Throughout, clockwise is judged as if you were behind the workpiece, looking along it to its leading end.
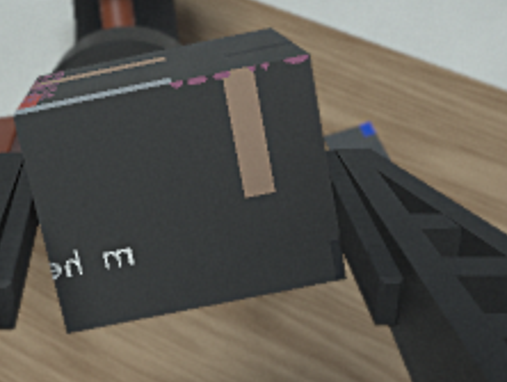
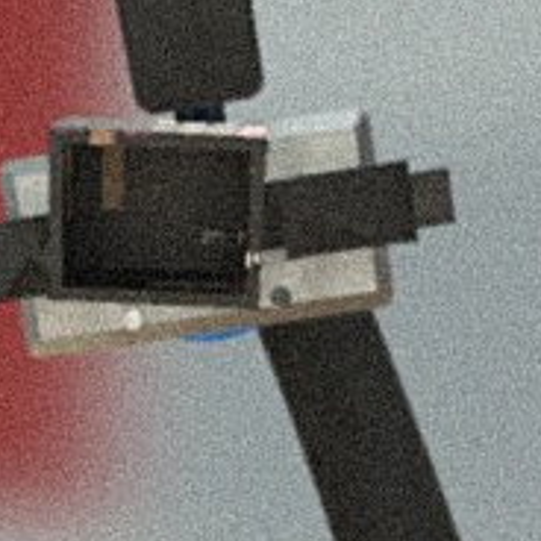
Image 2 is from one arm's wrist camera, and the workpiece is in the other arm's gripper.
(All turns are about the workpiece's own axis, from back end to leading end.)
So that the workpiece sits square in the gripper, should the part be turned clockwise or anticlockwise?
Clockwise
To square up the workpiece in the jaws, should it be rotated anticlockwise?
No
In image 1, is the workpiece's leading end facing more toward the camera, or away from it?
Away
